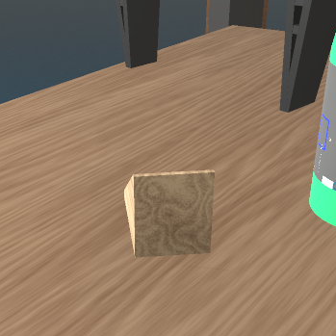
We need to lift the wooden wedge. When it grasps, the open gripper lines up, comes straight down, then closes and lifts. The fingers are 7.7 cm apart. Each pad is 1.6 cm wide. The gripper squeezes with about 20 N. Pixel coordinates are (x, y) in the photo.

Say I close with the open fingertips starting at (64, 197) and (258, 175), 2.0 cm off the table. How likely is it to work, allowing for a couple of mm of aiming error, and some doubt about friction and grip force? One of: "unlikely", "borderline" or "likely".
likely
